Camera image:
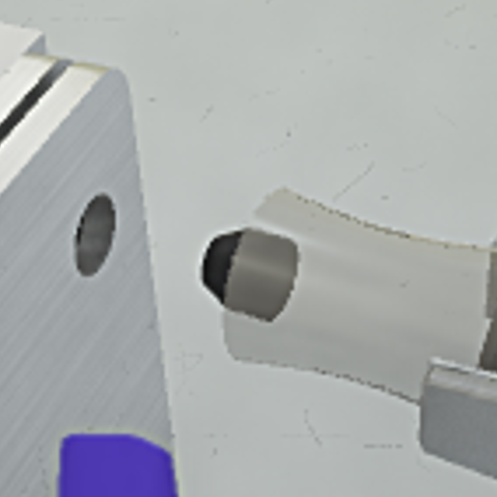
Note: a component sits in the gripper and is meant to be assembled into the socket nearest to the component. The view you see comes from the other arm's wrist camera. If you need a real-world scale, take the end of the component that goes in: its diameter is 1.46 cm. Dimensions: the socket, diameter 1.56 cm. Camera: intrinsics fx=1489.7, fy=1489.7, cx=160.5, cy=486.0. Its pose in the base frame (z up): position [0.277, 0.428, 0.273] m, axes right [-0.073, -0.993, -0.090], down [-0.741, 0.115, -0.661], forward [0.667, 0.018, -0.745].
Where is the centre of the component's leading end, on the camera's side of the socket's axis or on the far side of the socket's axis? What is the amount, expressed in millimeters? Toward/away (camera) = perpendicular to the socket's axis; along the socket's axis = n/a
camera's side, 5.3 mm
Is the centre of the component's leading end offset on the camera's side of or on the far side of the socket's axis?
camera's side
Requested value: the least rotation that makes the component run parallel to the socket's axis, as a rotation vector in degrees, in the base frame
[0, 0, 3]
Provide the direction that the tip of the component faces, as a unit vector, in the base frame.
[0.55, 0.84, -0.01]
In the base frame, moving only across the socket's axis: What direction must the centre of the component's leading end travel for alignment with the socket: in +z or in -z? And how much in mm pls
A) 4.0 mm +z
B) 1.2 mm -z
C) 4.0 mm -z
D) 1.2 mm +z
C
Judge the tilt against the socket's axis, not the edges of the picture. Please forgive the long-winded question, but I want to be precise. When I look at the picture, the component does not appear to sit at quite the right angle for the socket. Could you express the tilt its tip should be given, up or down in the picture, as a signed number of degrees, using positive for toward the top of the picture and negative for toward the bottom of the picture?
-2°
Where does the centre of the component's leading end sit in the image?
(213, 261)
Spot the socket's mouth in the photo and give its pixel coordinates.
(95, 235)
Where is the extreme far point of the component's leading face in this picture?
(223, 264)
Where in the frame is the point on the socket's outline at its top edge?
(105, 193)
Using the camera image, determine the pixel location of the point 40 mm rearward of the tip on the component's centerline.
(429, 321)
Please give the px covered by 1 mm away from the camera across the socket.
2.4
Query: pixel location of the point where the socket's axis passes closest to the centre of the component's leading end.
(223, 267)
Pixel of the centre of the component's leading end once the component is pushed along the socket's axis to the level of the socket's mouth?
(83, 229)
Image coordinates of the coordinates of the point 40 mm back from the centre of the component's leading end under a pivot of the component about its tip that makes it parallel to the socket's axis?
(433, 315)
